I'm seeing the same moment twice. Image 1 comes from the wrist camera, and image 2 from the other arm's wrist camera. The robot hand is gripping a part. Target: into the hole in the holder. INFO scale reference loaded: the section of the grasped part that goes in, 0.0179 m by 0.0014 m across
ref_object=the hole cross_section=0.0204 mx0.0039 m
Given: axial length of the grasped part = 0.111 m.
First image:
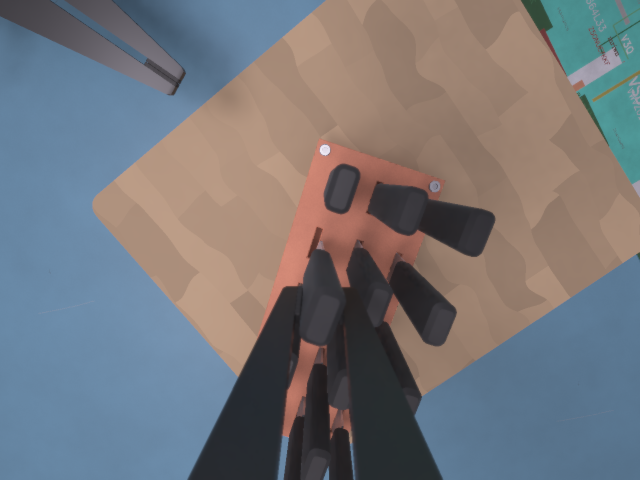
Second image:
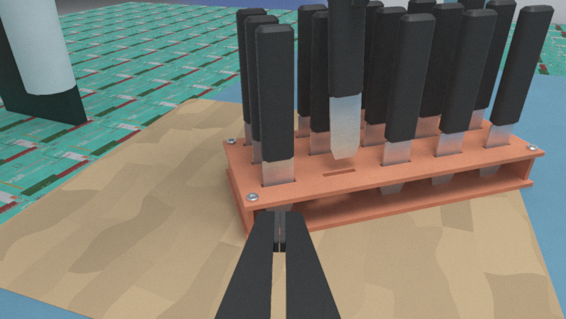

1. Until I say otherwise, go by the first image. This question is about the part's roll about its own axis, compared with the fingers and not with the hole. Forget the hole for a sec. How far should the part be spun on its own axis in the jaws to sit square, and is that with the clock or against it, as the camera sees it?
20 degrees against the clock

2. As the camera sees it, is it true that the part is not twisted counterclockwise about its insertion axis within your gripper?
Yes

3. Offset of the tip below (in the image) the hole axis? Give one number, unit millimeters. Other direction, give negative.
4.2

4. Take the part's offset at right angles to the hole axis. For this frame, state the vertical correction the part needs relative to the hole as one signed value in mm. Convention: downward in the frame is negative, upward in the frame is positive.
+4.2 mm

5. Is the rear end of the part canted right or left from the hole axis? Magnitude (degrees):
2° right

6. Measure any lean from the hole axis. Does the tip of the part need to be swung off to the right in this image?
Yes.

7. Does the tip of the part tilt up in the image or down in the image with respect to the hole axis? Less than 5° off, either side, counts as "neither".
neither

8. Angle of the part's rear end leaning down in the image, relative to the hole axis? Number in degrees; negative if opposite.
-2
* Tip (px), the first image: [315, 252]
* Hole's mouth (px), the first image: [315, 243]
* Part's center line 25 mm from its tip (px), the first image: [316, 260]
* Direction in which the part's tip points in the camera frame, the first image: [-0.03, -0.13, 0.99]
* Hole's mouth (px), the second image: [339, 171]
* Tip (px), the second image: [344, 157]
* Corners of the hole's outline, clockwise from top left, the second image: [322, 173], [353, 167], [356, 170], [324, 176]
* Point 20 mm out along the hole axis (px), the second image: [341, 142]
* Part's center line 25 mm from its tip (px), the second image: [345, 119]
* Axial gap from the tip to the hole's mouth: 8.2 mm
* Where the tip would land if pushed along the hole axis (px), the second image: [343, 169]
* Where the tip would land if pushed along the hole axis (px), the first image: [315, 250]

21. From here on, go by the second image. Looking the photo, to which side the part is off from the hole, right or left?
Right

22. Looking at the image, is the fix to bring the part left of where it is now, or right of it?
The fix is to bring it left.
